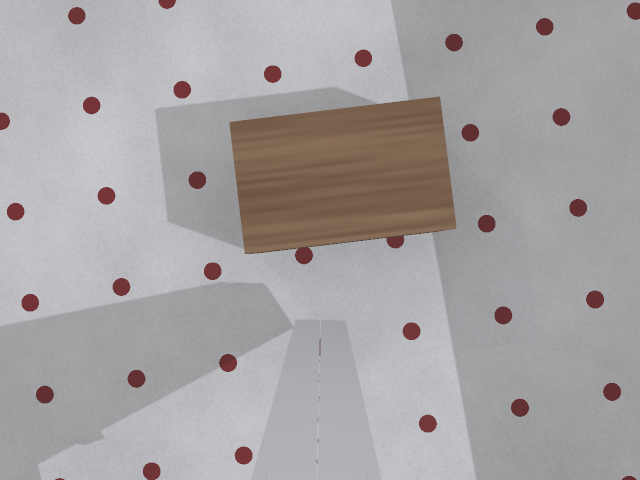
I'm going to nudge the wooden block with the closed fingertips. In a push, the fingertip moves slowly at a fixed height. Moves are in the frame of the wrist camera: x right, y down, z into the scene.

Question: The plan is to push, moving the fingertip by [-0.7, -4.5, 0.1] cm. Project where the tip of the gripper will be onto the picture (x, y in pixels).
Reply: [293, 153]

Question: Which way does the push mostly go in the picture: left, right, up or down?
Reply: up

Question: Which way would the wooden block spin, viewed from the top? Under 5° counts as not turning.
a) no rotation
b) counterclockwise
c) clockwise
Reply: c

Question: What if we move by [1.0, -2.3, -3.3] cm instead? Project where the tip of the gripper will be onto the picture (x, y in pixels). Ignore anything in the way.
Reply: [374, 241]

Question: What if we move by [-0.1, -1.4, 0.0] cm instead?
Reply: [314, 277]

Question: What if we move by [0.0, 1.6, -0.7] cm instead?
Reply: [320, 404]

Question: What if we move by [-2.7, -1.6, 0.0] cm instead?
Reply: [213, 268]

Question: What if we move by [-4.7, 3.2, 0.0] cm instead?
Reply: [135, 460]
